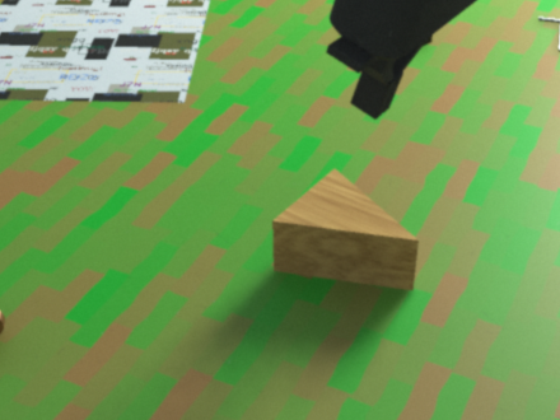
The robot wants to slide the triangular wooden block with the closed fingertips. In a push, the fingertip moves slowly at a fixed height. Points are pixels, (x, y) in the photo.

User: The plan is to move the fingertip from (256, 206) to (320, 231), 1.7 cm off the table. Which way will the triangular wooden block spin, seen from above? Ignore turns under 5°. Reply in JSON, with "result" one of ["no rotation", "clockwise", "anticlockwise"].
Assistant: {"result": "no rotation"}
